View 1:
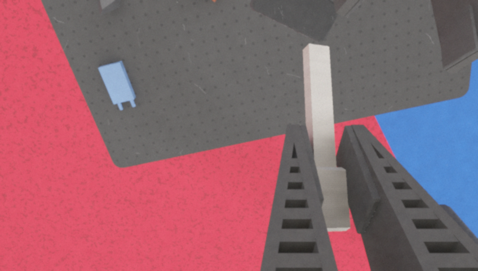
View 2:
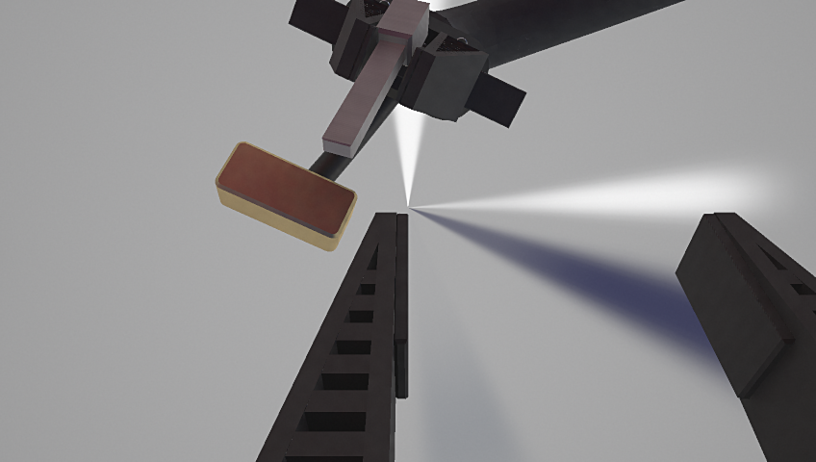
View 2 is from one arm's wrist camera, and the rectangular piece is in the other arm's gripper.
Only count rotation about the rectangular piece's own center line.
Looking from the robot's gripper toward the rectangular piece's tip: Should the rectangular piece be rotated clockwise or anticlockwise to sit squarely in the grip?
Anticlockwise
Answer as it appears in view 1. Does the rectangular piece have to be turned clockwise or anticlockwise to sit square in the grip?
Anticlockwise
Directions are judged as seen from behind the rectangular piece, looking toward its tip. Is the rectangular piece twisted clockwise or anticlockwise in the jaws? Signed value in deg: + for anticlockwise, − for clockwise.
-15
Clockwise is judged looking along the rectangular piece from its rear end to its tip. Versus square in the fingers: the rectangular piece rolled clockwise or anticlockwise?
Clockwise
